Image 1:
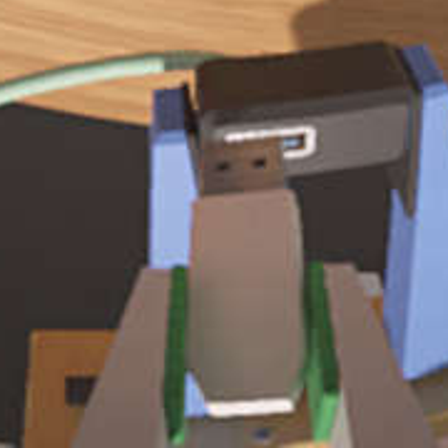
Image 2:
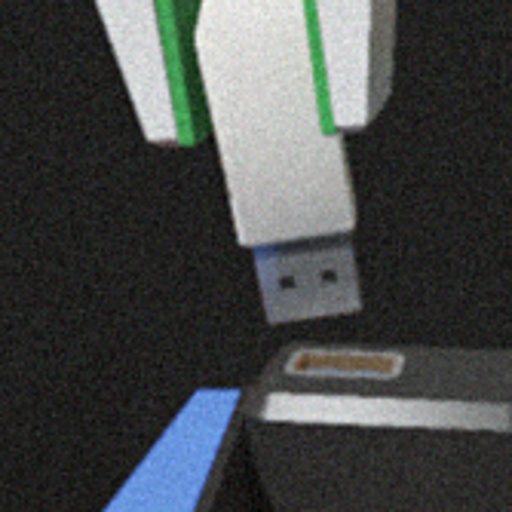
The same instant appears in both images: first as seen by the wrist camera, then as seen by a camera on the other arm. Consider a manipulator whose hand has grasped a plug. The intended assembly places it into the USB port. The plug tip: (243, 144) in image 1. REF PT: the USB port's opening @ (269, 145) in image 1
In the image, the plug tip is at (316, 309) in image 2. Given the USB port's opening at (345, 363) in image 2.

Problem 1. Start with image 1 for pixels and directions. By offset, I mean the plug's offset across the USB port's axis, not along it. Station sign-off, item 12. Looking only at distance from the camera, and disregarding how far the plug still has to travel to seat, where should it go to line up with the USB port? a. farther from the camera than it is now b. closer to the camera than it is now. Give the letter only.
a
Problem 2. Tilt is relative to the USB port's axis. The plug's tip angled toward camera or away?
toward
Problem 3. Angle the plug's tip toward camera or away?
away
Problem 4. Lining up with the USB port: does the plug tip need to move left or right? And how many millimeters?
4.0 mm right
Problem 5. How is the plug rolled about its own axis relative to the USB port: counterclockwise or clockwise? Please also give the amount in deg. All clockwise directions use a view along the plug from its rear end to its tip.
11 deg counterclockwise
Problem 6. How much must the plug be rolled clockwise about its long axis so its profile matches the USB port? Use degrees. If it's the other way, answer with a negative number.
11
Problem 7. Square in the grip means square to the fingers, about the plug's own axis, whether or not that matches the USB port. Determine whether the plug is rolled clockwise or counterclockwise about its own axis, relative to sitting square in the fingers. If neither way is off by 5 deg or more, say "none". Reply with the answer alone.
counterclockwise
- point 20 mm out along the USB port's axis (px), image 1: (290, 233)
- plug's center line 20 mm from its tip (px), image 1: (246, 249)
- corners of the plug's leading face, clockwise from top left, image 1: (201, 140), (280, 131), (284, 147), (207, 156)
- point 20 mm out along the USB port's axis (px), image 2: (339, 214)
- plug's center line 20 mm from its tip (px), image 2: (288, 170)
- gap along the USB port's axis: 4.8 mm
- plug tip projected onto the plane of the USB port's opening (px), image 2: (317, 342)
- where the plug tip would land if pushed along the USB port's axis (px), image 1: (239, 125)
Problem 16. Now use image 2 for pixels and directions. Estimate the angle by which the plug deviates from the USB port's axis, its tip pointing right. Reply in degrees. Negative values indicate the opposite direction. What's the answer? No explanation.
8
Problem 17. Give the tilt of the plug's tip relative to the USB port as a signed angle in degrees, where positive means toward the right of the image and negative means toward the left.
+8°
